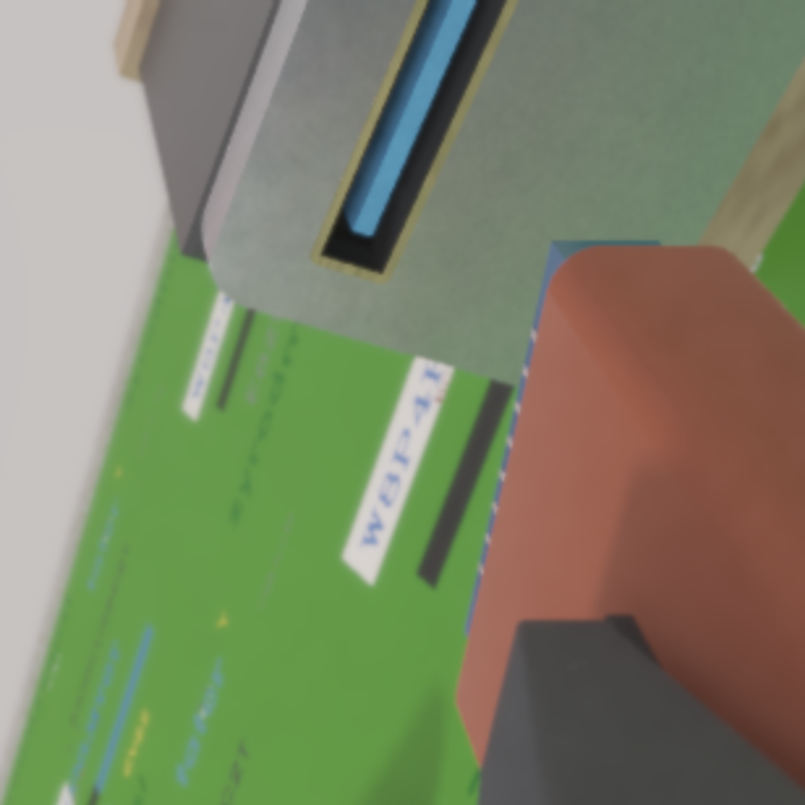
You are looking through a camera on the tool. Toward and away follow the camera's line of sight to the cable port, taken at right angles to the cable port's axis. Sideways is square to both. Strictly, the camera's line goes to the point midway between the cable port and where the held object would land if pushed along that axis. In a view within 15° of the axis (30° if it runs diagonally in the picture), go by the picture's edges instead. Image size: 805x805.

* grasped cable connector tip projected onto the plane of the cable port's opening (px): (391, 169)
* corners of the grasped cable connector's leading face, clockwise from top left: (550, 238), (658, 238), (553, 629), (463, 629)
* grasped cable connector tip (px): (552, 451)
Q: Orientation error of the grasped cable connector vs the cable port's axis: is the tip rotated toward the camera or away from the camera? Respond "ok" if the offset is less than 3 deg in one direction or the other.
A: ok
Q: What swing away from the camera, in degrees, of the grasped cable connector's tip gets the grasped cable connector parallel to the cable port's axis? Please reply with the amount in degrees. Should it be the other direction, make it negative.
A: 0
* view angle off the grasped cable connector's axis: 33 deg
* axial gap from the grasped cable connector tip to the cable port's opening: 53 mm
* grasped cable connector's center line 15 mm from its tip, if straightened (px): (625, 580)
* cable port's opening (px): (415, 119)
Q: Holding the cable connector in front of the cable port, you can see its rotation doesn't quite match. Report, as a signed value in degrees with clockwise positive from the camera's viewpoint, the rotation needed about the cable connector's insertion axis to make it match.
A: +16 degrees
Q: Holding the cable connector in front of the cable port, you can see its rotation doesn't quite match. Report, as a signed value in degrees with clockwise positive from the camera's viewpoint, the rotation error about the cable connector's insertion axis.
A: -16 degrees
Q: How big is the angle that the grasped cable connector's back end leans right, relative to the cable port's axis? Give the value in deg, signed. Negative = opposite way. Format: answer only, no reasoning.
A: 0
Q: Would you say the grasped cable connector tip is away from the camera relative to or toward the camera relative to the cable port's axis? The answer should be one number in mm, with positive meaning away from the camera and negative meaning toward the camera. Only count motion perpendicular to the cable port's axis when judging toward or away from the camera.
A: 3
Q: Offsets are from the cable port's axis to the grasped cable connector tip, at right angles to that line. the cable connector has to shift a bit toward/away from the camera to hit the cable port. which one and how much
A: toward, 3 mm
